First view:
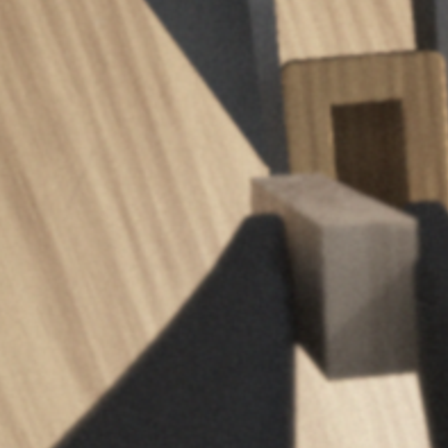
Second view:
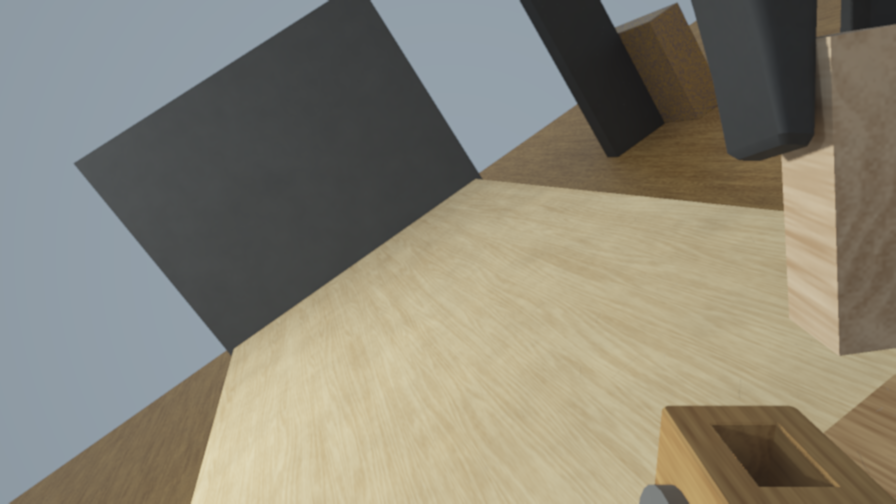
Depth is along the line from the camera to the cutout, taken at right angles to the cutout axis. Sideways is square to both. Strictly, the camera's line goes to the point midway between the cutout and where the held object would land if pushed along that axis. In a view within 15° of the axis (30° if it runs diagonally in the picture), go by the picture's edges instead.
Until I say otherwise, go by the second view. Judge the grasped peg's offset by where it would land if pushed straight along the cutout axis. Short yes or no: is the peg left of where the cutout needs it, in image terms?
No
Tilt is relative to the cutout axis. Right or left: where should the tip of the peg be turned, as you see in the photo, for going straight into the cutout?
left
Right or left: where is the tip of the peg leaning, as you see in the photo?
right
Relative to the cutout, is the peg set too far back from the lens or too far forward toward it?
Too far back from the lens, 11 mm.
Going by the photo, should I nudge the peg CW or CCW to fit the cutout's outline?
Nudge it 2.8° CCW.
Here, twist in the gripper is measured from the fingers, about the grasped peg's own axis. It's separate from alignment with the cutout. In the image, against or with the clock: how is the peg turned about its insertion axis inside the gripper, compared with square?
with the clock
